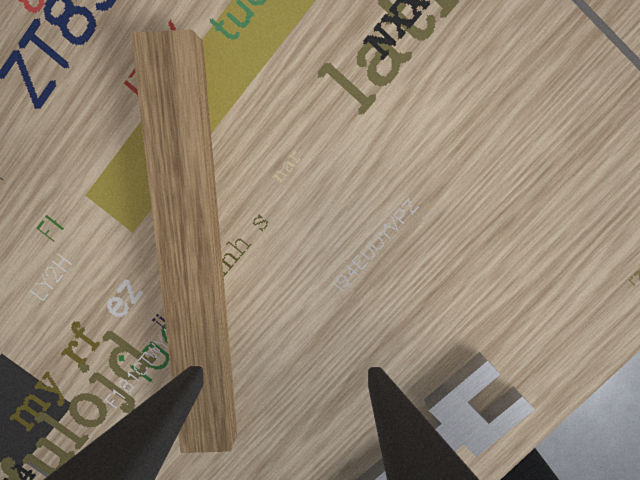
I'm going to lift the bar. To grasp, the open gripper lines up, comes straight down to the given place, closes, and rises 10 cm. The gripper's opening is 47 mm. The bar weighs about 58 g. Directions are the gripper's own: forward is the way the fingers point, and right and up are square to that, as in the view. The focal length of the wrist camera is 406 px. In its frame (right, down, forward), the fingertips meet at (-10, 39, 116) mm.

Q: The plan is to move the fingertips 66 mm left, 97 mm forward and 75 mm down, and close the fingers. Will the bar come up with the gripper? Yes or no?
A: No

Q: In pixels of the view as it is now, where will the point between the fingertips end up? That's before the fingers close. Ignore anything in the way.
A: (182, 410)
